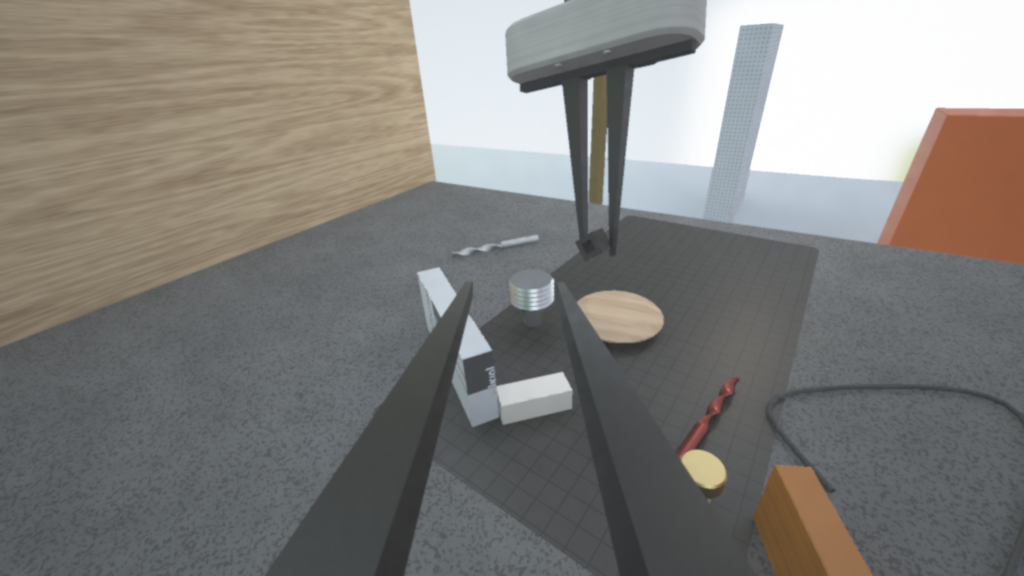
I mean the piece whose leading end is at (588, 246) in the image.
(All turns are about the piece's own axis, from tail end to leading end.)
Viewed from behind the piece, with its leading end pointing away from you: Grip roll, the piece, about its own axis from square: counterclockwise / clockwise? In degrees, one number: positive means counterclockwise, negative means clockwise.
-29
